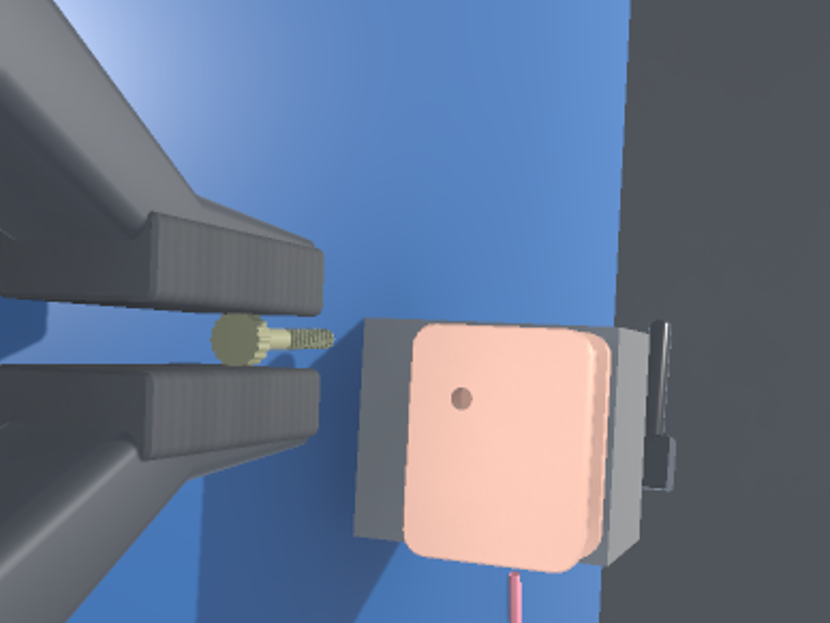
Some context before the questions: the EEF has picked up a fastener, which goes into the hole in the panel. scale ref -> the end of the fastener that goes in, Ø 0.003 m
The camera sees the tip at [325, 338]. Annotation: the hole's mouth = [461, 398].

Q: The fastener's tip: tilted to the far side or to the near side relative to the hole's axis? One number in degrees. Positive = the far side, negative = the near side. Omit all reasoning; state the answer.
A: 1
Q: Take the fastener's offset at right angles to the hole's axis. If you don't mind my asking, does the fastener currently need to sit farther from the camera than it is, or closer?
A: closer
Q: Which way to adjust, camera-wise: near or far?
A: Near.
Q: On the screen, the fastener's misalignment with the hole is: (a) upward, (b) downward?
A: (a) upward
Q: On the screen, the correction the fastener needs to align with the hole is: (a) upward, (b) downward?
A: (b) downward
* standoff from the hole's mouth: 41.6 mm
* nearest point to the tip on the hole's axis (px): [360, 404]
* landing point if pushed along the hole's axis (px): [433, 346]
